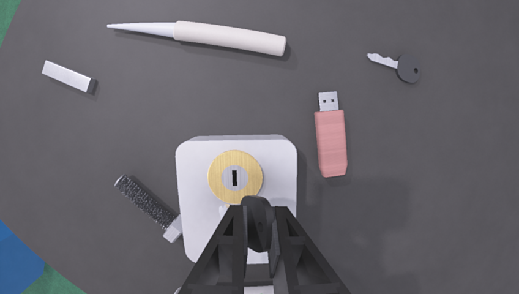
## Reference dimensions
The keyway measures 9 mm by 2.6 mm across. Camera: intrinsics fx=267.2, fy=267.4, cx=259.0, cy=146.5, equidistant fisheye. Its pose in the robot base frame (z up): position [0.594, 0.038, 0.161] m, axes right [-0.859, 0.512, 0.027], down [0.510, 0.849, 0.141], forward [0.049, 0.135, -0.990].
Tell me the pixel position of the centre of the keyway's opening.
(234, 178)

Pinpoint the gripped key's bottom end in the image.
(220, 209)

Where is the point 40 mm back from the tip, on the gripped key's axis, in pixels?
(260, 225)

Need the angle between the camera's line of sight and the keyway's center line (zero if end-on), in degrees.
15 deg

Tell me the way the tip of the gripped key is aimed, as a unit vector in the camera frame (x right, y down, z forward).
[-0.51, 0.05, 0.86]

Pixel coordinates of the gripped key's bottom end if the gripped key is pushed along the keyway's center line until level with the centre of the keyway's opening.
(222, 204)

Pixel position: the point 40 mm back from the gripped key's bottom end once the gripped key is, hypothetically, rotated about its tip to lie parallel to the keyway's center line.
(209, 247)

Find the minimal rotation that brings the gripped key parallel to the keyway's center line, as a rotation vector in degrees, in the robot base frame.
[6, 30, 0]

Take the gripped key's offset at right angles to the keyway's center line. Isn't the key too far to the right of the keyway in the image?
No

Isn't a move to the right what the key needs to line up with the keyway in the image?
Yes

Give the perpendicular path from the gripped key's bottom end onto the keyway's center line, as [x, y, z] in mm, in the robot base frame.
[-13.7, -9.3, 0.0]

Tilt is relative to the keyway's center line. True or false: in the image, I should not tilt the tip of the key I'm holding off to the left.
True

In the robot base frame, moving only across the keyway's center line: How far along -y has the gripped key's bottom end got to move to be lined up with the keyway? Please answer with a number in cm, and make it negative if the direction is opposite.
+0.93

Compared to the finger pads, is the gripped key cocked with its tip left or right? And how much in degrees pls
left, 25 deg

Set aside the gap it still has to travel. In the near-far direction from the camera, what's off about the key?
It's too far from the camera.

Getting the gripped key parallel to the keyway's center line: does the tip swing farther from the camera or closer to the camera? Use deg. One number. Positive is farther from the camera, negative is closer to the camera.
-20
